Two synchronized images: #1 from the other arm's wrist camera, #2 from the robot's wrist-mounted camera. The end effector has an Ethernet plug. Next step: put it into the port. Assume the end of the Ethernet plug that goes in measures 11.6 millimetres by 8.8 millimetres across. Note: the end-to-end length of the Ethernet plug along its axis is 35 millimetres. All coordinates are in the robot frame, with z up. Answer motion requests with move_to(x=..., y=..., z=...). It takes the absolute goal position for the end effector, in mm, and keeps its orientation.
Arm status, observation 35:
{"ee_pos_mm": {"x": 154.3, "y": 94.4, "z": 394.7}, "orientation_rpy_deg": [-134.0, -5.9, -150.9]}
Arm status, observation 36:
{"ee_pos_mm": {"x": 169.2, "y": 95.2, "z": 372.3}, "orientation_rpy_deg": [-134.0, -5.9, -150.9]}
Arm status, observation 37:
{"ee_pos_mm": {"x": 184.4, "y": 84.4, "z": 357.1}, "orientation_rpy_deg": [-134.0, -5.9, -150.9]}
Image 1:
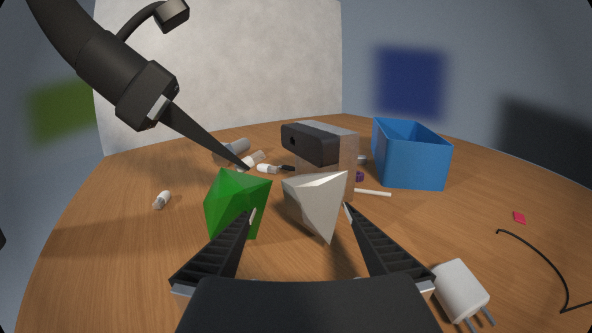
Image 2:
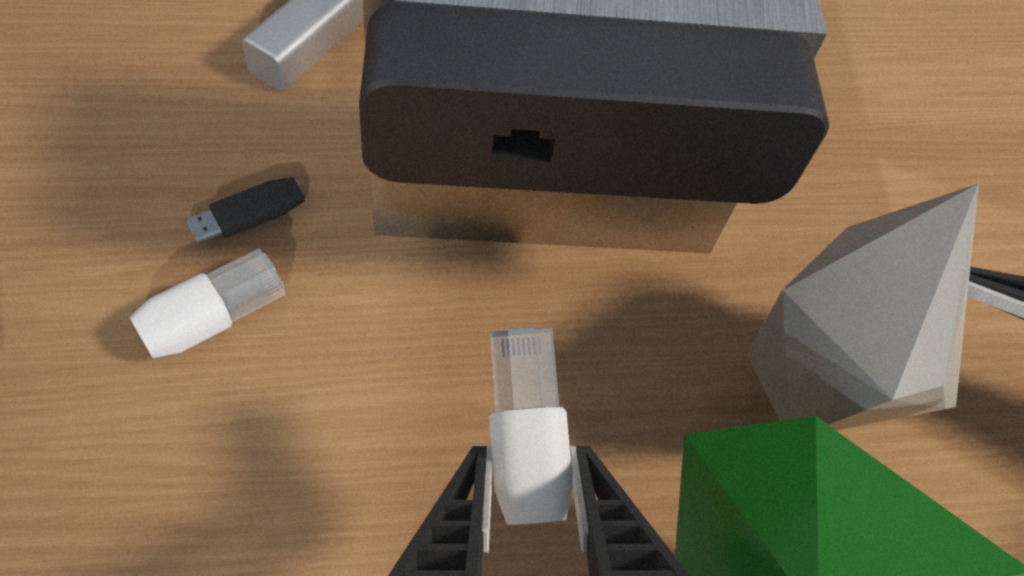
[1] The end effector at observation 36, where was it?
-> {"x": 169.2, "y": 95.2, "z": 372.3}
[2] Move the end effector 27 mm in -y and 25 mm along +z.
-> move_to(x=184.4, y=57.4, z=382.1)
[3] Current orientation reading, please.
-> [-134.0, -5.9, -150.9]
